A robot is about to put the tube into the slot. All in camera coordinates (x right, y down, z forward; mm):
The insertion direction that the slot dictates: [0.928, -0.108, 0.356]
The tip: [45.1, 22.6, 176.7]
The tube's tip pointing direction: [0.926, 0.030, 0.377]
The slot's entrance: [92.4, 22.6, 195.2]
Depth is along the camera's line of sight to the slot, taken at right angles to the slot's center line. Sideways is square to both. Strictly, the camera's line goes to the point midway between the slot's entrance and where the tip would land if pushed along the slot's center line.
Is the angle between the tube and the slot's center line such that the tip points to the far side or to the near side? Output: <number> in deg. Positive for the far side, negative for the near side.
3
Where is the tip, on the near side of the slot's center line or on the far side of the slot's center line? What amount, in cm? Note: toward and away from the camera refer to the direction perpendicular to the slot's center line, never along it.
Near side, 0.15 cm
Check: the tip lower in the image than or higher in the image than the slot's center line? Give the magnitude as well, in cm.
Higher, 0.52 cm
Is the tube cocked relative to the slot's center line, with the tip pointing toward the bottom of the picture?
Yes
